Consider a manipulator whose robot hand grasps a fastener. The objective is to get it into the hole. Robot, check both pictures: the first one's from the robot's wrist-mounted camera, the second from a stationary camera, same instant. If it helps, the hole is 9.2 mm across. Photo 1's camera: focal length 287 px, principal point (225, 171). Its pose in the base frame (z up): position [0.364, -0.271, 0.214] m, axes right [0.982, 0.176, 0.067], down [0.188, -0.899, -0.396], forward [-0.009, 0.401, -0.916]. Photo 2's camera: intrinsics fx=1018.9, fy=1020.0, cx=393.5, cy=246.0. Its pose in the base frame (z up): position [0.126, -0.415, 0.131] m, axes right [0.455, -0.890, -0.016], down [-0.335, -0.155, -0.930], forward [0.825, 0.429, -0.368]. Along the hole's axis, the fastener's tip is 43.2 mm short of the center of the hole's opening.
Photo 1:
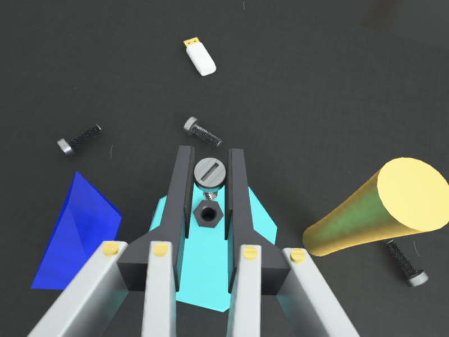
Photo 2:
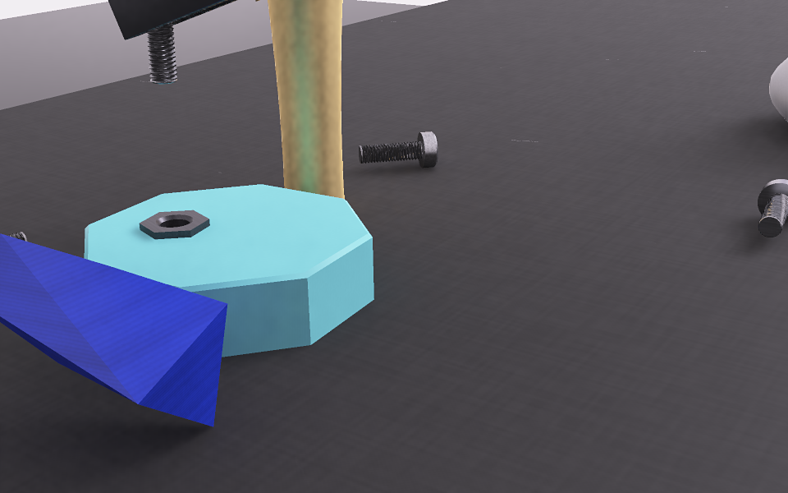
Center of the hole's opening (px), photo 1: (208, 213)
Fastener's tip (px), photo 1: (210, 193)
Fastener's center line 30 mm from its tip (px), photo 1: (210, 173)
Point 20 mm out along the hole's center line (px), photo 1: (208, 204)
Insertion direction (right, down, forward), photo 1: [-0.07, 0.40, 0.92]
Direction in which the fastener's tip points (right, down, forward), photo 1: [-0.04, 0.36, 0.93]
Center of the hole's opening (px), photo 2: (174, 220)
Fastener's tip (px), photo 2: (163, 80)
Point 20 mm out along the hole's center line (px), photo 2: (168, 158)
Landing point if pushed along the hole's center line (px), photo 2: (177, 220)
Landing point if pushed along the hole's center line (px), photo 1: (209, 214)
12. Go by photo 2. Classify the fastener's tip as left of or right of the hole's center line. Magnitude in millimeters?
Right, 1.1 mm
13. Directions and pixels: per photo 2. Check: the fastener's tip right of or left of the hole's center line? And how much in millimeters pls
Right, 1.1 mm
